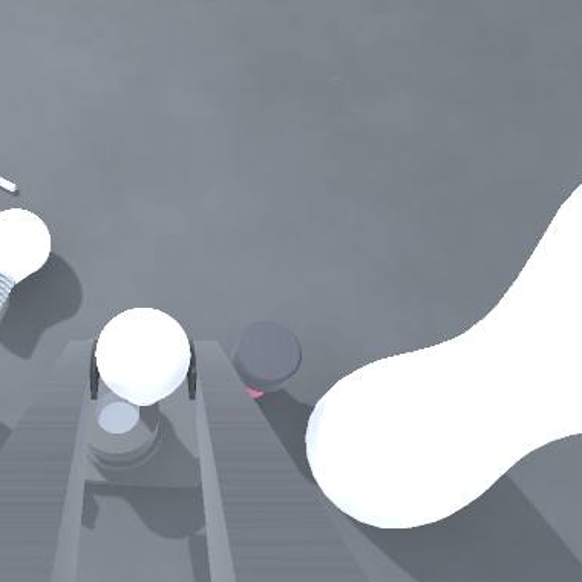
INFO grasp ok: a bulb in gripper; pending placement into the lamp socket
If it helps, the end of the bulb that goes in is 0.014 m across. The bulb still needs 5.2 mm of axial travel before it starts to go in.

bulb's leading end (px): (143, 387)
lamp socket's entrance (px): (117, 411)
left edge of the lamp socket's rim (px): (95, 413)
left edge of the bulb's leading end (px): (123, 388)
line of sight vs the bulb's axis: 18°
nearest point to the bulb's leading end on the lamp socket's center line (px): (116, 407)
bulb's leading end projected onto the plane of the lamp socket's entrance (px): (143, 391)
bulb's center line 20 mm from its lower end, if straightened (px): (143, 367)
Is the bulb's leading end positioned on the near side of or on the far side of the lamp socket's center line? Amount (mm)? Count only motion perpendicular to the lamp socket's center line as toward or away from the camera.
7 mm to the far side
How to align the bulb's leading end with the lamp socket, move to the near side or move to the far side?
near side
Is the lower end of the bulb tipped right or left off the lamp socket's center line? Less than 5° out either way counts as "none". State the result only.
none
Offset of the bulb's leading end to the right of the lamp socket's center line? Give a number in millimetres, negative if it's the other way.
9
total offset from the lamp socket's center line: 11 mm
